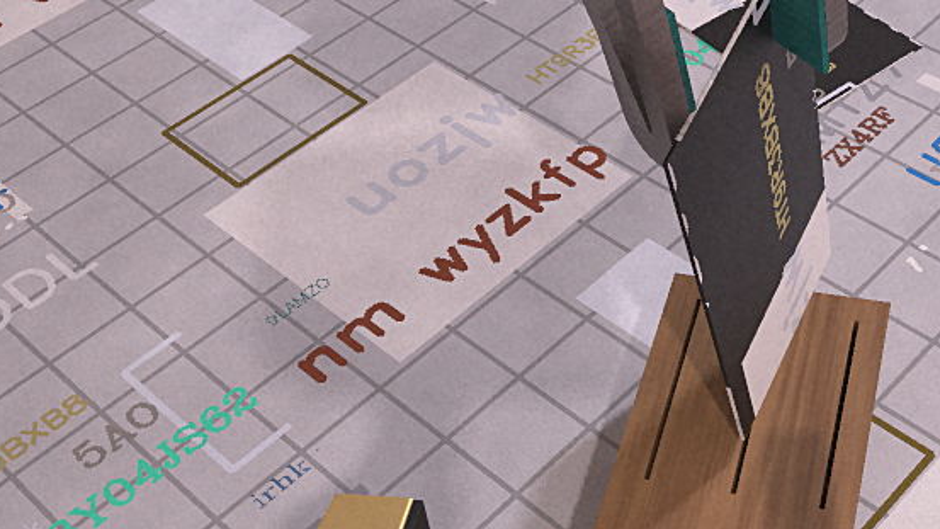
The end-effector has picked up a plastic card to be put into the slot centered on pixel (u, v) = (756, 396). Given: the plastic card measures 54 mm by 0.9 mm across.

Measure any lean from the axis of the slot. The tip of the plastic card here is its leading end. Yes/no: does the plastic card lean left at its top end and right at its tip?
yes
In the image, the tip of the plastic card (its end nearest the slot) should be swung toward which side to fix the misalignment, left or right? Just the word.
left
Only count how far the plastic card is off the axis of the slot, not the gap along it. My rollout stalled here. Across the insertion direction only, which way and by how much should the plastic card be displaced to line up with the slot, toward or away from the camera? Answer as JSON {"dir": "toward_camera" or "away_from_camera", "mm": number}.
{"dir": "toward_camera", "mm": 9.8}
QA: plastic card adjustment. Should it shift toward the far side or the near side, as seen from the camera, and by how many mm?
Near side, 9.8 mm
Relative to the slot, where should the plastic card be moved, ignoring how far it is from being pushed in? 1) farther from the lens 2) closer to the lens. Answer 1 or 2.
2
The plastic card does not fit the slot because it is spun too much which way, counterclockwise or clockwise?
clockwise
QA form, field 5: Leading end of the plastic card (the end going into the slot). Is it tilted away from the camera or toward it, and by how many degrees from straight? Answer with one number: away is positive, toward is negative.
6°
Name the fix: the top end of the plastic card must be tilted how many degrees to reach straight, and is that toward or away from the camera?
6 degrees away from the camera
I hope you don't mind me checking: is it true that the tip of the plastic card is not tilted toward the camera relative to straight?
Yes
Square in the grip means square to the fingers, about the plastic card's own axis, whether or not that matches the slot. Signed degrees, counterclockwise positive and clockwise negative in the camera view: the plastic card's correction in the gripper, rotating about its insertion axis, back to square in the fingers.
-27°
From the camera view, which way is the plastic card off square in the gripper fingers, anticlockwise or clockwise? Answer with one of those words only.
anticlockwise
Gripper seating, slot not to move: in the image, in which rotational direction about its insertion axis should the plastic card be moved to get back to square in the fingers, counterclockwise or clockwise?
Clockwise
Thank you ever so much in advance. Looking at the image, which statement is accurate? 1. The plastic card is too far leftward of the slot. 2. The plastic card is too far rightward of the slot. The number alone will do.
2
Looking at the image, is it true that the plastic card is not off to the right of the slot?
No
